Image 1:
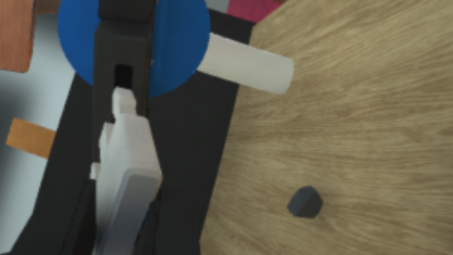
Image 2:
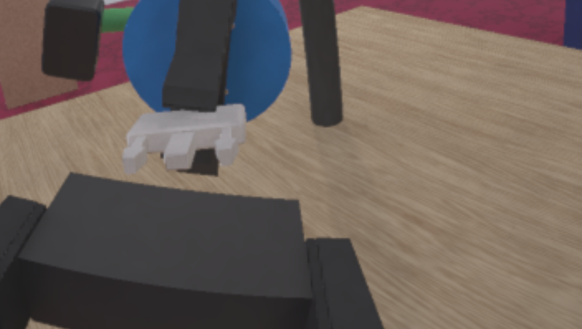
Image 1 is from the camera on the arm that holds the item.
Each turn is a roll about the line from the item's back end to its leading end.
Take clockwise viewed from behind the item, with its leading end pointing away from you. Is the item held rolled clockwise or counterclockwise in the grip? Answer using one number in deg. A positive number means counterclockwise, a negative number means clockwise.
-13

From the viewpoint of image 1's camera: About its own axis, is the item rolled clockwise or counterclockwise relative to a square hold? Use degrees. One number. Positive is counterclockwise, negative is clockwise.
-13
